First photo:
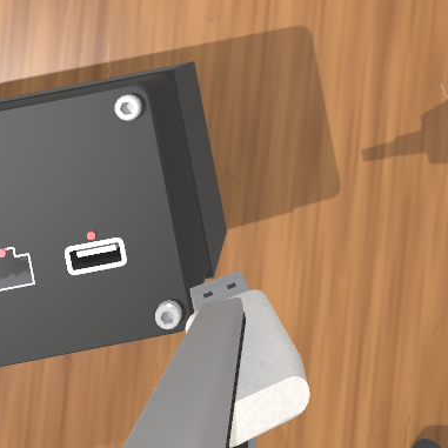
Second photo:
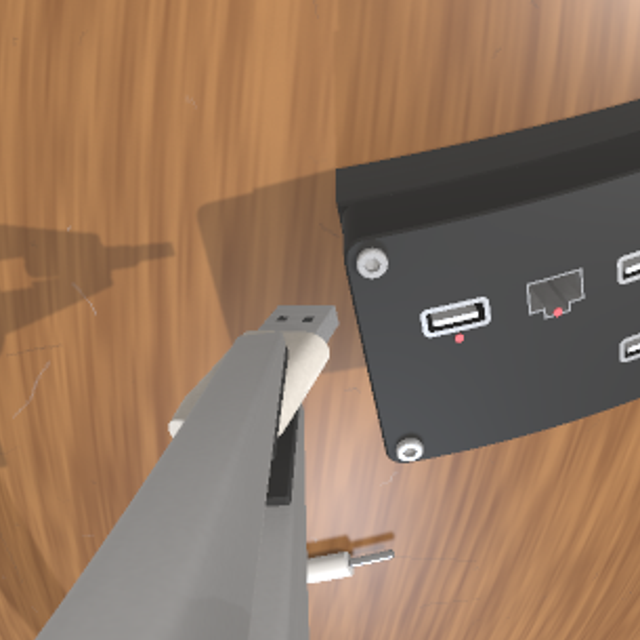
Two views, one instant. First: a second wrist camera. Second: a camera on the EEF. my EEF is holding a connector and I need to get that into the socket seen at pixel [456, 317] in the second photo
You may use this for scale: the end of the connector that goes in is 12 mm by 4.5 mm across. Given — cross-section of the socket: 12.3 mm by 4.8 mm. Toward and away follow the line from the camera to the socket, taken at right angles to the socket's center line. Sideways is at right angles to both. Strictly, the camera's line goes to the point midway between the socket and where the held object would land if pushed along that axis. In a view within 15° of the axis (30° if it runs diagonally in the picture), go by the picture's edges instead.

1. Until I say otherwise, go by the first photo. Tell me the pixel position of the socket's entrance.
(95,256)
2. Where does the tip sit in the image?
(217,288)
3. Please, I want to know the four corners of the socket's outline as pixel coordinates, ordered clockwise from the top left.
(69,251), (118,241), (122,261), (72,270)
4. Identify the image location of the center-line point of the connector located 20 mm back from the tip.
(235,337)
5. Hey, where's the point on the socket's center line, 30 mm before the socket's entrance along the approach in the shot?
(27,339)
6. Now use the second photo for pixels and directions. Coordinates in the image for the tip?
(308,314)
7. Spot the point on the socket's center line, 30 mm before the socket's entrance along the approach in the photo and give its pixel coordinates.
(488,399)
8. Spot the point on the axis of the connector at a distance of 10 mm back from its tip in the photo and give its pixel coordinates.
(289,340)
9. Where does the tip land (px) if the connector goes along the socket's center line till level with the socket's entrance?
(309,301)
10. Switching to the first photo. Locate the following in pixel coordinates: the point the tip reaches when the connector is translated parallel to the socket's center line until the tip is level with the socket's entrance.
(220,275)
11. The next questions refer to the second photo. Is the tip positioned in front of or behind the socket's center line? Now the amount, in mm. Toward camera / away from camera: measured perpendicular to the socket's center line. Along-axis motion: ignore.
in front, 10 mm
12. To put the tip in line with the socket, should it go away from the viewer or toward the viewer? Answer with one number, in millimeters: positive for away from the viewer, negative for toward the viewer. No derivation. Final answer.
+10
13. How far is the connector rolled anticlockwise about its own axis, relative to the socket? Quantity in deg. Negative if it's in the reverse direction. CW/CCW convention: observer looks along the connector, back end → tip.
0
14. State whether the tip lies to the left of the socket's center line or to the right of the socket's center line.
left
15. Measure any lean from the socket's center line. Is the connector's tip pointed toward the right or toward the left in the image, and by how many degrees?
Toward the right, 19°
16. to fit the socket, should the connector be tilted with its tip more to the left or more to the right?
left
